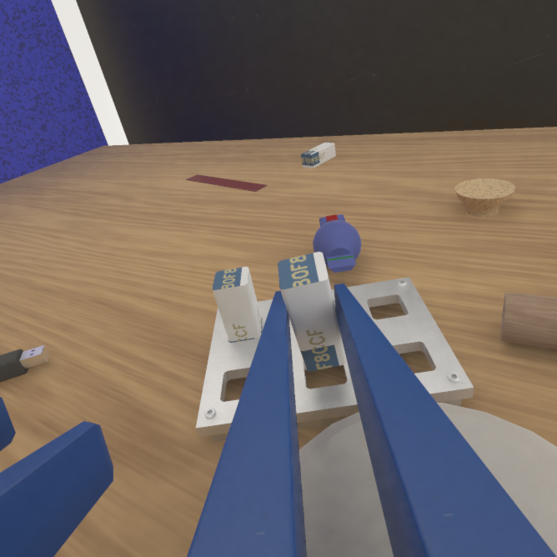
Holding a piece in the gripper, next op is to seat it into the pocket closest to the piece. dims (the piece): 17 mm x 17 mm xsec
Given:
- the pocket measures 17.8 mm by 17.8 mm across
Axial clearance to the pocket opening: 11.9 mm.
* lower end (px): (324,352)
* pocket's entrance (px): (324,370)
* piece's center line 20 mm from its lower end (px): (315,319)
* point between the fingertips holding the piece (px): (311,301)
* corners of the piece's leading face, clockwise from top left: (302,341), (340,333), (347,364), (306,372)
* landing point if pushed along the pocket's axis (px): (327,372)
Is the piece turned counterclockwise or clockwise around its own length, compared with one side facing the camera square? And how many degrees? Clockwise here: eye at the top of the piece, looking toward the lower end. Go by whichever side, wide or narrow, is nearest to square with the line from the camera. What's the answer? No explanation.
clockwise, 4°
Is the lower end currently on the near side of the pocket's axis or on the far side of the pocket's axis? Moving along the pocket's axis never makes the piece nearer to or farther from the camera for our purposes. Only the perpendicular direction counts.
near side
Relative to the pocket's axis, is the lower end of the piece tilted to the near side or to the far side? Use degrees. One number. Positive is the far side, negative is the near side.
+6
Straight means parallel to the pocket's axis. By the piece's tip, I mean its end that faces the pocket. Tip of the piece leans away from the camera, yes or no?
Yes
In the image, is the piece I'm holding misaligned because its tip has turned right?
Yes
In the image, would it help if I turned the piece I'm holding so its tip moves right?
No
